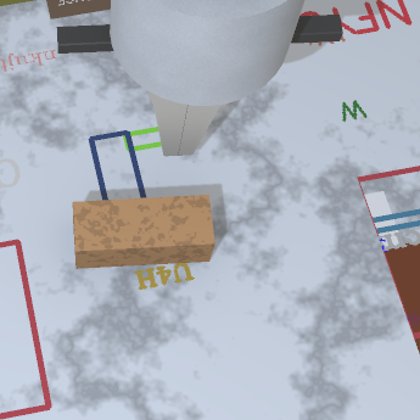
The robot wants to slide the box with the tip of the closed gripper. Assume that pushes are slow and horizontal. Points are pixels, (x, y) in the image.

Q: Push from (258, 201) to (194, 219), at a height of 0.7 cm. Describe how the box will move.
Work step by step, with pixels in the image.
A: In the image, it goes mostly left.
The center of mass is at (141, 232).
The push's line passes through the center of mass.
Pushing left, through the center of mass, slides it with almost no turn.
Answer: It slides along with almost no turn.
